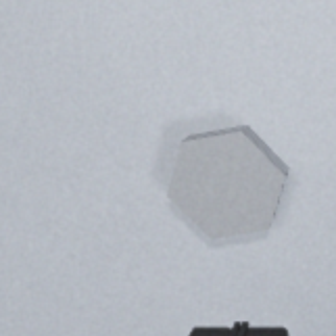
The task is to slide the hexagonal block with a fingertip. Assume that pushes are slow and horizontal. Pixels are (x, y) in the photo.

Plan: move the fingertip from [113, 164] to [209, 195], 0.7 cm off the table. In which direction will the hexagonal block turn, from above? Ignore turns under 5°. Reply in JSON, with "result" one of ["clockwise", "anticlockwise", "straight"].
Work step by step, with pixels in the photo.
In the photo, it goes mostly right.
The center of mass is at [229, 182].
The push's line passes below the center of mass.
Pushing right, below the center of mass, turns it counterclockwise.
Answer: {"result": "anticlockwise"}
